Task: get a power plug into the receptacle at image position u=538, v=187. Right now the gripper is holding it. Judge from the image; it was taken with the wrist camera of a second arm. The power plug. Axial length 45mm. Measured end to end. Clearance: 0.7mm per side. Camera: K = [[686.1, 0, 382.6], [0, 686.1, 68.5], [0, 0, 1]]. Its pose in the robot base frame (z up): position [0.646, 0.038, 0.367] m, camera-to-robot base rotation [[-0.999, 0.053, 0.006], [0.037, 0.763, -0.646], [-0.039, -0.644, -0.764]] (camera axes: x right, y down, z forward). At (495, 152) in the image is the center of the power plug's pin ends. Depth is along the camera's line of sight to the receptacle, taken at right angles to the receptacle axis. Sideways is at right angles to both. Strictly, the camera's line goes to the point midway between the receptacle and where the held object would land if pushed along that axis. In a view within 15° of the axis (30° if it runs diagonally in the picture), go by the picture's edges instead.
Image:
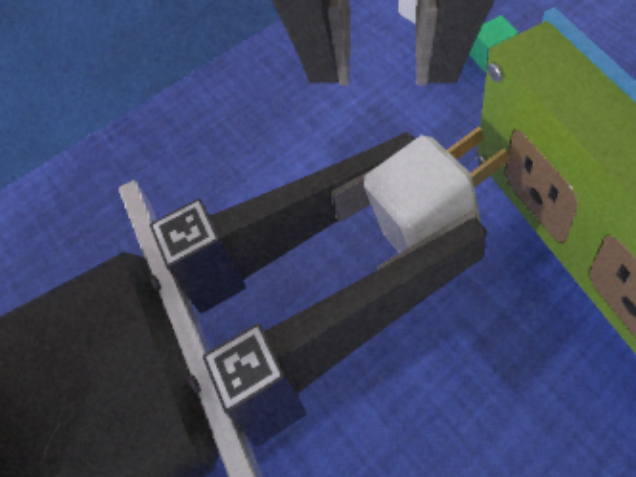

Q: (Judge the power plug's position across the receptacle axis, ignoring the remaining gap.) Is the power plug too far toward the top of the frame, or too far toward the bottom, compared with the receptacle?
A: Too far toward the top

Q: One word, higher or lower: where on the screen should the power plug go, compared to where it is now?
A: lower

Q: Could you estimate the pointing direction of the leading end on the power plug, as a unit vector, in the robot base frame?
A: [-0.83, -0.56, 0.10]

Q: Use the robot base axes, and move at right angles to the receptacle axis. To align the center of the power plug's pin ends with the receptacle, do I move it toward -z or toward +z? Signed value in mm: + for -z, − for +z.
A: +0.3

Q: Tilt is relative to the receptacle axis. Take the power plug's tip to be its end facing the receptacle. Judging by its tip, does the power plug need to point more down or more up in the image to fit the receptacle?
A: down

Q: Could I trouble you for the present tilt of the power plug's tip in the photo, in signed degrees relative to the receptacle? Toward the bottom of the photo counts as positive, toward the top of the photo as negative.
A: -7°

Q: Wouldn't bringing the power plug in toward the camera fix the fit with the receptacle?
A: Yes

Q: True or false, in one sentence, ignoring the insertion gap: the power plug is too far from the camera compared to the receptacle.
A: True, it is too far from the camera.

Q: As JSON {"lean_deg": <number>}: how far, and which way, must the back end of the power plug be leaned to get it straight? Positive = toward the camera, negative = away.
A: {"lean_deg": 3}

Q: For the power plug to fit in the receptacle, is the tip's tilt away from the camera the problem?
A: No

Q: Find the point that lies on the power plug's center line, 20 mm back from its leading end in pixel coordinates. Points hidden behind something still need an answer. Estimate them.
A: (450, 185)

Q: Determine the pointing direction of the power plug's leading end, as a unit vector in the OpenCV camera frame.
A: [0.80, -0.53, 0.27]

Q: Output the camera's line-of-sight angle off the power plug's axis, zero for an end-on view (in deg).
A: 70

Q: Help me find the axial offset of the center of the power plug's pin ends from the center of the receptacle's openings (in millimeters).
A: 3.8

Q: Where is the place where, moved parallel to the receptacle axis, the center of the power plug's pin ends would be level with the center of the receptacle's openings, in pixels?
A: (504, 147)
